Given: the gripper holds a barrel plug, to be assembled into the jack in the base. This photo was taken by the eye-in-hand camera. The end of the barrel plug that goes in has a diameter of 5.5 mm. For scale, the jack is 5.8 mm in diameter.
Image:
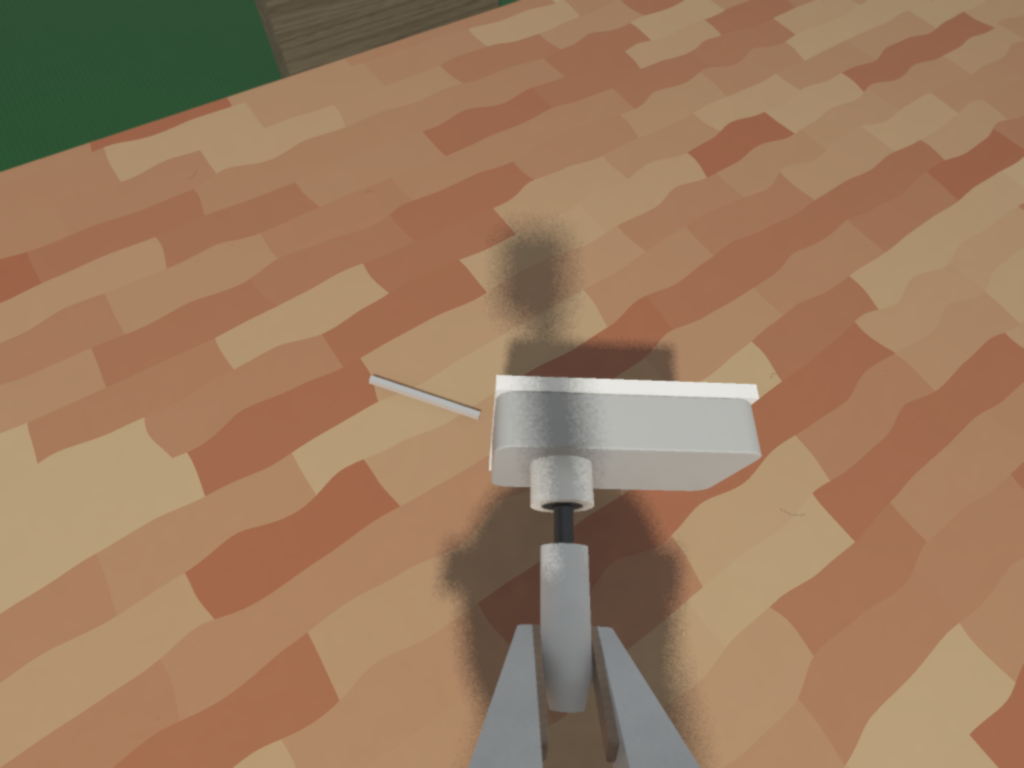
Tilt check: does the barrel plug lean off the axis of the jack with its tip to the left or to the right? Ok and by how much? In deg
right, 1 deg
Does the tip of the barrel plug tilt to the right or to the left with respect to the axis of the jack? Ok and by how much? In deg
right, 1 deg
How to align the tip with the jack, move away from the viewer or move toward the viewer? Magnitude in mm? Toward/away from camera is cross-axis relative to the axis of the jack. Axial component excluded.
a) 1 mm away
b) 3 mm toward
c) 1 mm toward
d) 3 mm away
d
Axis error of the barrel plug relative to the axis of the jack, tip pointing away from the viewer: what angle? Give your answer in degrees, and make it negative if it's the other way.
0
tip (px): [563, 504]
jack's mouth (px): [562, 506]
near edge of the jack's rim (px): [562, 504]
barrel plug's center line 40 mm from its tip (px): [566, 672]
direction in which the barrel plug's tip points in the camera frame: [0.03, -0.90, 0.43]
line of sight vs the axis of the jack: 78 deg
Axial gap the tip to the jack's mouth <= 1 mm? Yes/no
yes
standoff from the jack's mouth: 0 mm
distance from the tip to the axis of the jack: 3 mm
